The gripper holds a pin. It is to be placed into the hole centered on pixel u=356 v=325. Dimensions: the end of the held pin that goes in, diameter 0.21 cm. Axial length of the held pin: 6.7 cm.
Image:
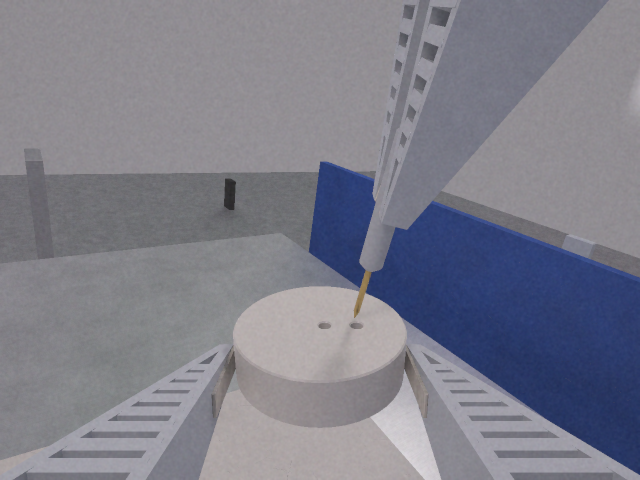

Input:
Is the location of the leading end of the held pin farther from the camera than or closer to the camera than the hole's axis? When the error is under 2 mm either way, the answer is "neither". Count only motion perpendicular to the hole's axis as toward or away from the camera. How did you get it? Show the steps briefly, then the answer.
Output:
Tip at (354, 317), hole at (356, 325)
Gap along the axis ≈ 0.2 mm
Pushed straight in, it lands at (354, 318)
Its miss has a component of 6.8 px farther from the camera
Scale that way ≈ 1.56 px/mm
Offset = 6.8 / 1.56 = 4.4 mm
So: farther
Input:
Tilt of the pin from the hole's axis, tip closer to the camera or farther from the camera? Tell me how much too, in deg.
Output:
farther, 10°
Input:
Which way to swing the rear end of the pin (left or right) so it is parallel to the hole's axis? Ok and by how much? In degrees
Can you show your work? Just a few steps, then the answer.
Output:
Tip at (354, 317)
30 mm back along its center line: (376, 244)
If it were straight, that would be at (357, 235)
The difference has a component of 19.3 px right
At about 3.21 px/mm, that's 19.3 / 3.21 = 6.0 mm
Its rear end leans asin(6.0 / 30) = 12° that way, so its tip points left
So: left, 12°
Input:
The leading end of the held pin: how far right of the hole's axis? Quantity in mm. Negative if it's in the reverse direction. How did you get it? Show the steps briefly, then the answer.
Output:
Tip at (354, 317), hole at (356, 325)
Gap along the axis ≈ 0.2 mm
Pushed straight in, it lands at (354, 318)
Its miss has a component of 2.4 px left
Scale that way ≈ 2.95 px/mm
Offset = 2.4 / 2.95 = 0.8 mm
So: -0.8
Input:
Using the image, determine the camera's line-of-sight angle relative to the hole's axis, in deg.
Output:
58°
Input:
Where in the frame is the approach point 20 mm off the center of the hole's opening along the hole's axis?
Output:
(358, 270)
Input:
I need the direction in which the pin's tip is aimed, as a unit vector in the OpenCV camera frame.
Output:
[-0.18, 0.84, 0.50]
